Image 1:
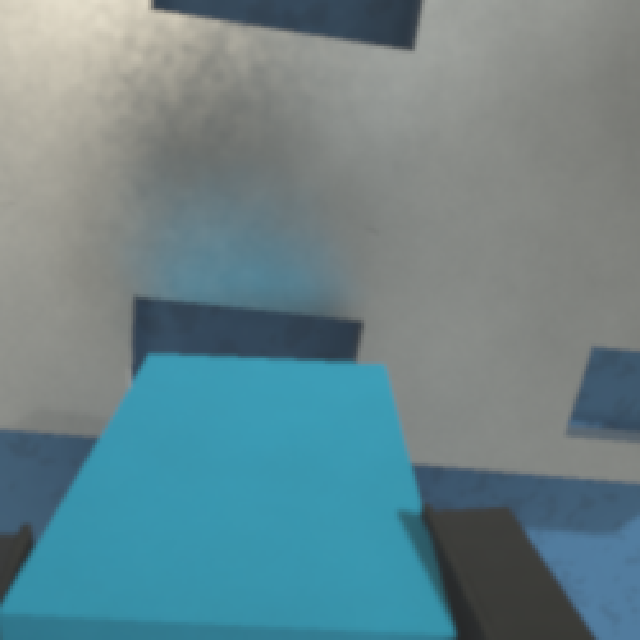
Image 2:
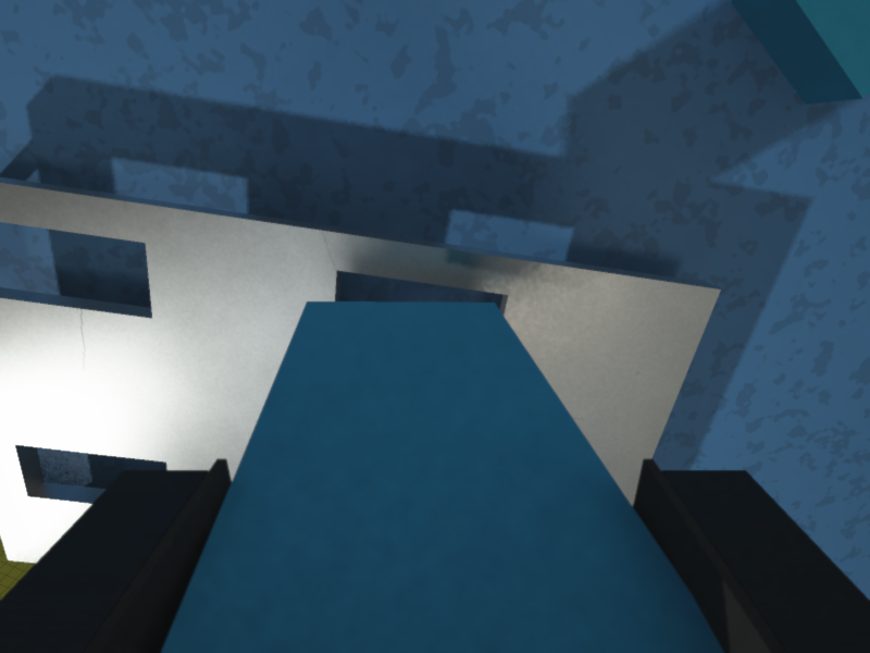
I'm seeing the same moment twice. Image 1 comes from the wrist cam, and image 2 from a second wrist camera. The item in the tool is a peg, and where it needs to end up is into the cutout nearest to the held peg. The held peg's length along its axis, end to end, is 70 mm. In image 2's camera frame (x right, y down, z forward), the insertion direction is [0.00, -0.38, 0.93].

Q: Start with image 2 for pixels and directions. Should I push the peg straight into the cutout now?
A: No. Swing the peg's tail end 7° left, pivoting on its tip. Turn it 6° clockwise, as seen from its tail end. Move the peg 3 mm right and 2 mm to the far side. Then guide it straight in.

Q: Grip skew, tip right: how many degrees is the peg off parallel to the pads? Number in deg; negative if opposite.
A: -7

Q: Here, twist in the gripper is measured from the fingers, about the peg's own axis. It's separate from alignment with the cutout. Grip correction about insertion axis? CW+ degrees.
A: -3°
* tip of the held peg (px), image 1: [265, 404]
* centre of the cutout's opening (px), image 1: [244, 358]
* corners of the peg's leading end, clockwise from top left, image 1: [149, 353], [385, 364], [376, 452], [152, 442]
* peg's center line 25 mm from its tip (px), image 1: [256, 471]
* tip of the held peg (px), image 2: [402, 336]
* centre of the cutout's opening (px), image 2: [418, 319]
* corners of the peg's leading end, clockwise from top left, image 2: [306, 301], [494, 302], [487, 368], [311, 371]
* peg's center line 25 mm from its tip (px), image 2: [410, 402]
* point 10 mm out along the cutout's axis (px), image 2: [416, 335]
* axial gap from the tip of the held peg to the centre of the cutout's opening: 16 mm
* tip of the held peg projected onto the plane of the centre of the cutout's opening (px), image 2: [406, 310]
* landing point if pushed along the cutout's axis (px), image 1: [260, 370]

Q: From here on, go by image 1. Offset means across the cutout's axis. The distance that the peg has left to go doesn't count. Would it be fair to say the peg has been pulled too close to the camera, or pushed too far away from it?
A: pushed

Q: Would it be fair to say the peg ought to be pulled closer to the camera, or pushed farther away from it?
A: pulled
